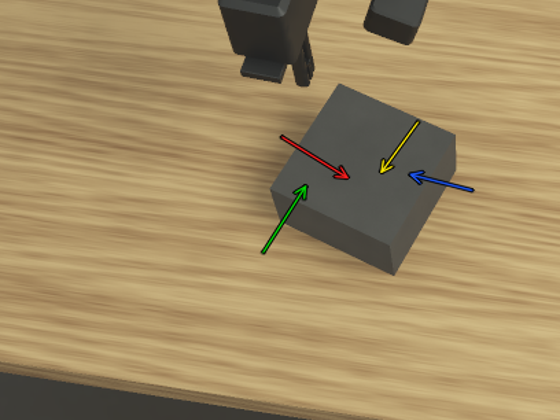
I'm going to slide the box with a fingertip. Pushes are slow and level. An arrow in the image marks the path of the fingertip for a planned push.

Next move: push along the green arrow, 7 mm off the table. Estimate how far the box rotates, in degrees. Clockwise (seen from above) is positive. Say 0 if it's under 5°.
23
